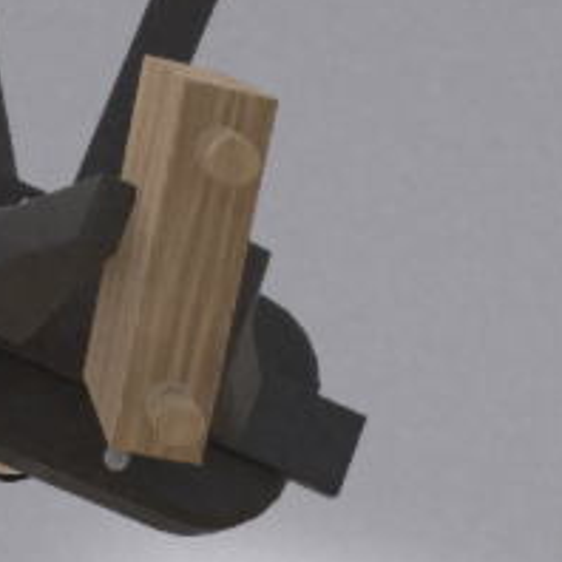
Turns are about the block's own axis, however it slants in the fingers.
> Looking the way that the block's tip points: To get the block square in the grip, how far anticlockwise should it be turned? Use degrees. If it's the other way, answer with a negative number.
13
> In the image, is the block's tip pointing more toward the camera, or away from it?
Toward
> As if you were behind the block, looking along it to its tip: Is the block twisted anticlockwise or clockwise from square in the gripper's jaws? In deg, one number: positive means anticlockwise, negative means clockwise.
-13
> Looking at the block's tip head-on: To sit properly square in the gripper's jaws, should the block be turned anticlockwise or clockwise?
Clockwise
